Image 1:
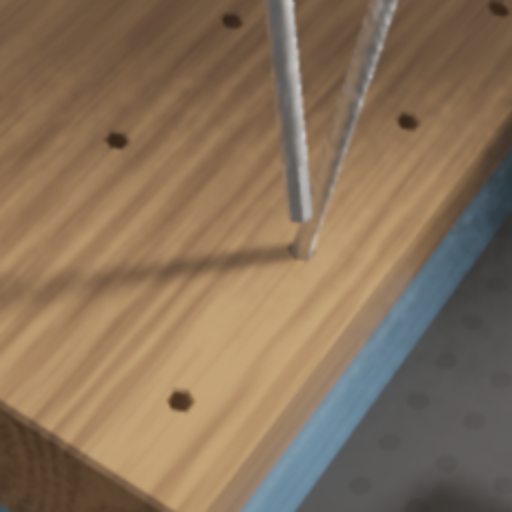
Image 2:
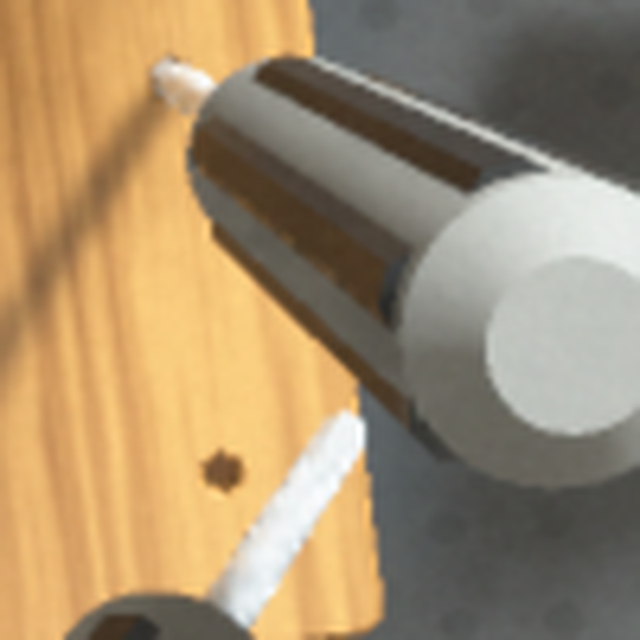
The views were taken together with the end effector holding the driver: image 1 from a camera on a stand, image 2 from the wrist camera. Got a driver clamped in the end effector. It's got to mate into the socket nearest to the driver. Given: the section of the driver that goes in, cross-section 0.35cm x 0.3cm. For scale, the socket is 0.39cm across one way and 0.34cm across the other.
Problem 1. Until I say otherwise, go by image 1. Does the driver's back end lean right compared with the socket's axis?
No

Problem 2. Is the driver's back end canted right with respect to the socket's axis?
No

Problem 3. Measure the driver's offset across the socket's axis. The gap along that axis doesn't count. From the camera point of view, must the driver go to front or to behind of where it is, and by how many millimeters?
To front, 8.3 mm

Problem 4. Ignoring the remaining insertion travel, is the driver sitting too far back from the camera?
Yes.

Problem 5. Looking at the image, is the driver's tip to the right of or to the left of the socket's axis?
Right

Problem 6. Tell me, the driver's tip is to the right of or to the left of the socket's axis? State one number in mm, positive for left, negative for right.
-8.7

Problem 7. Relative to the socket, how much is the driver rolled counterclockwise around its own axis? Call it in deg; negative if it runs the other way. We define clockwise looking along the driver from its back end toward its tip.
-9

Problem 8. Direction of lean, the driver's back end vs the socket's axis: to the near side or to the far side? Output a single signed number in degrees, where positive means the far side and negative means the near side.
6

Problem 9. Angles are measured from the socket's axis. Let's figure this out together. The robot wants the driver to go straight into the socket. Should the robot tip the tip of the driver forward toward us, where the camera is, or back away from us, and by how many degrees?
Back away from us, 6 degrees.

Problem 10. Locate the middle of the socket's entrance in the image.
(179, 400)

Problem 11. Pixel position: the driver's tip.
(299, 216)

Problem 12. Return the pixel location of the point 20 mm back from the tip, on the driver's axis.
(287, 100)

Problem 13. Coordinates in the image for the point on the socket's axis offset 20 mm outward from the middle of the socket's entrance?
(202, 319)

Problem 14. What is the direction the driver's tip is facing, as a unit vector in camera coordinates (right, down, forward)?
[0.06, 0.79, 0.60]

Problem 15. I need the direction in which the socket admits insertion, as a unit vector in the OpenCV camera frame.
[-0.21, 0.67, 0.71]

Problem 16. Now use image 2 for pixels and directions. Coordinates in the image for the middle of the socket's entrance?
(222, 475)

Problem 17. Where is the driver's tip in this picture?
(344, 431)

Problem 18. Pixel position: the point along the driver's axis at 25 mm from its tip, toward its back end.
(291, 513)

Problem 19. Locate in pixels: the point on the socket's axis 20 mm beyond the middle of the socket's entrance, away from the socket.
(255, 525)

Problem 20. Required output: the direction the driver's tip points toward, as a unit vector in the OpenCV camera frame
[0.32, -0.17, 0.93]

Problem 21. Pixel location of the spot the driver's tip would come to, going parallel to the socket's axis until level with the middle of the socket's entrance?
(269, 350)

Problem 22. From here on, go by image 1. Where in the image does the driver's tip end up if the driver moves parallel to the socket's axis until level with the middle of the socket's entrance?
(249, 372)

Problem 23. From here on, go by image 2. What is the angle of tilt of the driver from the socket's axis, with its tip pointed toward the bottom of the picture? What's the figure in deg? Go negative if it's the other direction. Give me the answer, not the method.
-2

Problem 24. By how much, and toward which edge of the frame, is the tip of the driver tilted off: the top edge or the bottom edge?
2° toward the top edge

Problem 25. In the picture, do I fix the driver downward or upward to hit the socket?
Fix it downward in the picture.

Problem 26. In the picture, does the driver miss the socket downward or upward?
It misses upward in the picture.
